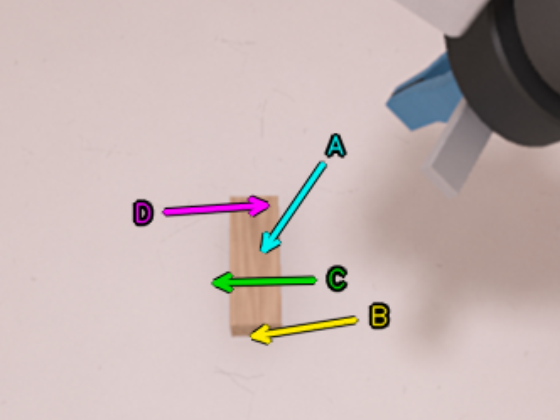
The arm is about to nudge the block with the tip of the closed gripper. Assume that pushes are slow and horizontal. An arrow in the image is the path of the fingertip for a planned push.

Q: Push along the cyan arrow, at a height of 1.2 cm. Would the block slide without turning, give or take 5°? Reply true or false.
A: false
